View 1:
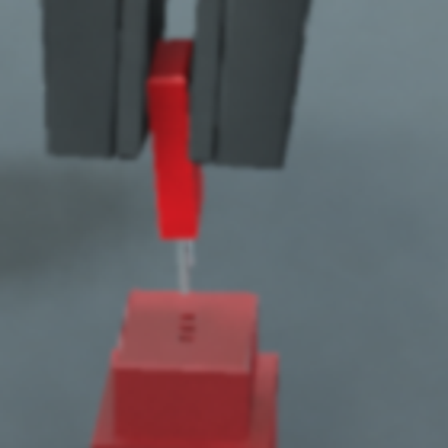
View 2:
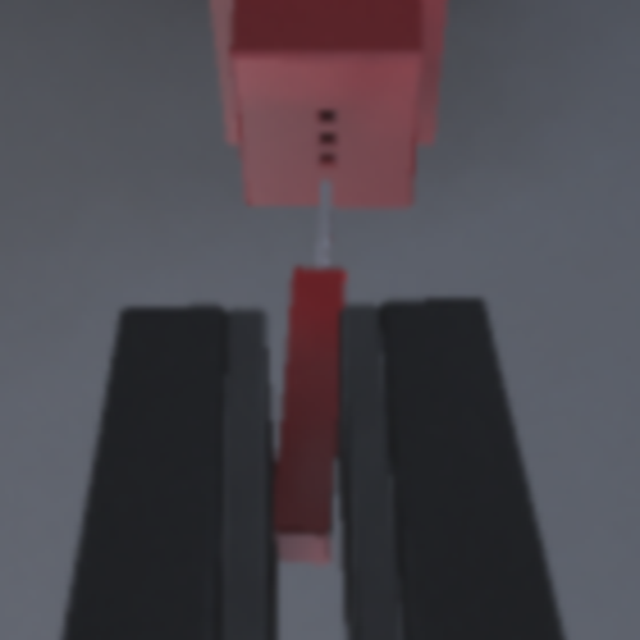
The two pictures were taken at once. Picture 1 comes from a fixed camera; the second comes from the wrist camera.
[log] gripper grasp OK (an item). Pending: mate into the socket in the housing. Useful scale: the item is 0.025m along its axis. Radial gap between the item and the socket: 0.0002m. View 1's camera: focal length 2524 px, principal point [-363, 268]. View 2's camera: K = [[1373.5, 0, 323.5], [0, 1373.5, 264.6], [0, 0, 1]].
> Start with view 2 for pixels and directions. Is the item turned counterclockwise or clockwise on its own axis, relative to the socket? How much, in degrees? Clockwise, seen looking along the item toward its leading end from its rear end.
1° clockwise
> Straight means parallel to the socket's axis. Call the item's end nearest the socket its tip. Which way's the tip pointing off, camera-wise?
Toward the camera.
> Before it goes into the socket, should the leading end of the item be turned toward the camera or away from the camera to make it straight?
away
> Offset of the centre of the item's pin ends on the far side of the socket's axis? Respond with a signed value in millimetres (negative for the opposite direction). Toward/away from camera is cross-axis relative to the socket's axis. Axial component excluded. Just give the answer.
0
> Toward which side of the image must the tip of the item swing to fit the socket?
Left
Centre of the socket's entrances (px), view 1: [187, 327]
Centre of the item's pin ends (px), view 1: [187, 278]
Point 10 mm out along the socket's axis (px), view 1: [186, 235]
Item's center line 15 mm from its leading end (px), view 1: [176, 147]
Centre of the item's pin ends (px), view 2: [326, 200]
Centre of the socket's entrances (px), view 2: [327, 139]
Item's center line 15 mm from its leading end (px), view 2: [312, 403]
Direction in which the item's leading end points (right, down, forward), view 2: [0.06, -0.91, 0.41]
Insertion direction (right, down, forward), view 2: [0.02, -0.85, 0.53]
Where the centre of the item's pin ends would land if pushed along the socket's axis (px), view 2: [327, 138]
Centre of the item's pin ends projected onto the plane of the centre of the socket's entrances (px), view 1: [187, 327]
